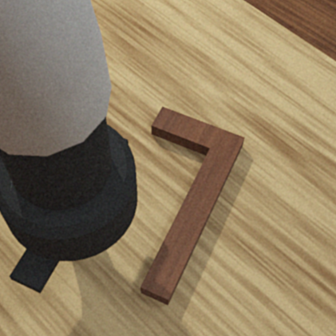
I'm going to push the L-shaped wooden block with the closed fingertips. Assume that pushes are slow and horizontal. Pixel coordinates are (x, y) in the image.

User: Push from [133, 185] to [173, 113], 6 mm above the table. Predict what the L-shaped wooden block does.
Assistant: It slides, and turns clockwise by about 15° (seen from above).
